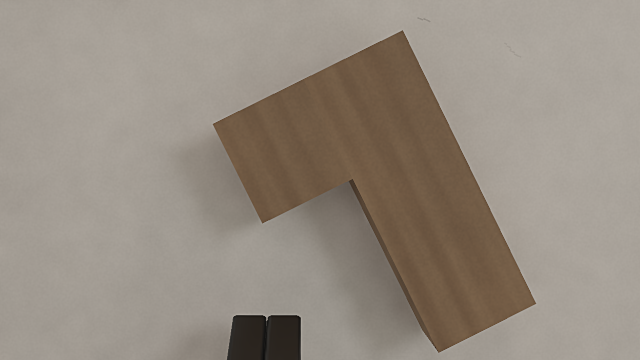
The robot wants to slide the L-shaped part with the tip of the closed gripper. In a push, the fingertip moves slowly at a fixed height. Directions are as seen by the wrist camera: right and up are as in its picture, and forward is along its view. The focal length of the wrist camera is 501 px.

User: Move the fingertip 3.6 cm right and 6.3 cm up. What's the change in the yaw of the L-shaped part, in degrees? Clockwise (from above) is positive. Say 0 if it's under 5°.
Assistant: 28

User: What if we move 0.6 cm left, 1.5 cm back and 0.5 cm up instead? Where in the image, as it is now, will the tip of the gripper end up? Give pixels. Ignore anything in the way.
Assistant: (233, 329)

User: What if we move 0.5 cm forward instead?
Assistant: (270, 327)

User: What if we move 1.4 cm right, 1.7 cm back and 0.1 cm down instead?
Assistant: (322, 359)
